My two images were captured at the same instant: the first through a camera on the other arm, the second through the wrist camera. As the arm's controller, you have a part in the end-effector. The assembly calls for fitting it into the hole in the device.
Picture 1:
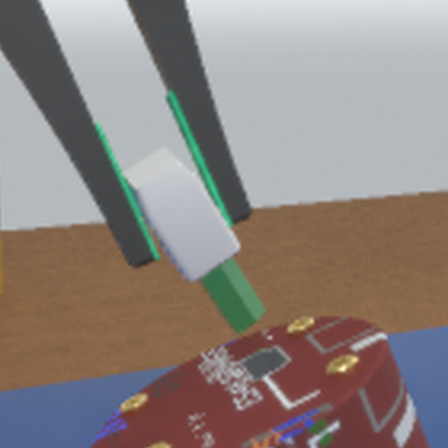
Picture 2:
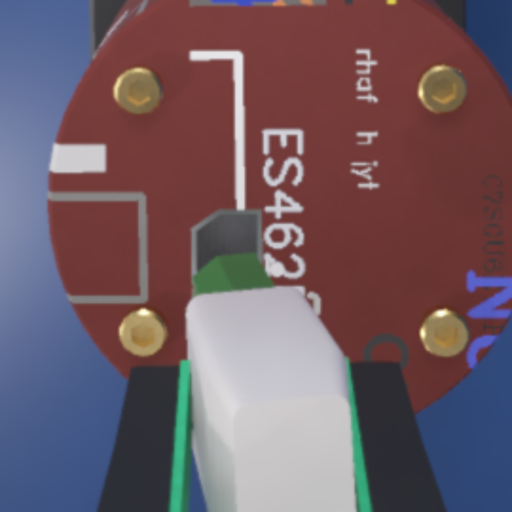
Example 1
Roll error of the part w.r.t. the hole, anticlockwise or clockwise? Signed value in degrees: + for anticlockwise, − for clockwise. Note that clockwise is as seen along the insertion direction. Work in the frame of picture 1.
1
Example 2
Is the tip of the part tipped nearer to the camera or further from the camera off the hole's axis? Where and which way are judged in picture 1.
further
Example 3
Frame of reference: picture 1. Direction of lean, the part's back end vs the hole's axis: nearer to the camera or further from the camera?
nearer
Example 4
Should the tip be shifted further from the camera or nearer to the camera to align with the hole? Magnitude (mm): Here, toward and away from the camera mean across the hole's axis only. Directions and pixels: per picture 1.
0.2 mm nearer
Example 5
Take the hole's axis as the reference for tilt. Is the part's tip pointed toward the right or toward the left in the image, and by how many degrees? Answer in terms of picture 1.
Toward the right, 9°
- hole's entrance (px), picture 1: (264, 362)
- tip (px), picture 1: (243, 313)
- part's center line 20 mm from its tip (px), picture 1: (199, 244)
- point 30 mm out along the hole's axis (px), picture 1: (215, 245)
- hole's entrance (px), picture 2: (227, 268)
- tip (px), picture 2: (225, 316)
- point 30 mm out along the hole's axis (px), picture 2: (223, 393)
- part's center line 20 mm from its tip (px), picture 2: (253, 380)
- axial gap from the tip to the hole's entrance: 12.8 mm
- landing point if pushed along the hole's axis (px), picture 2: (227, 269)
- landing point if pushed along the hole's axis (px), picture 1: (264, 362)
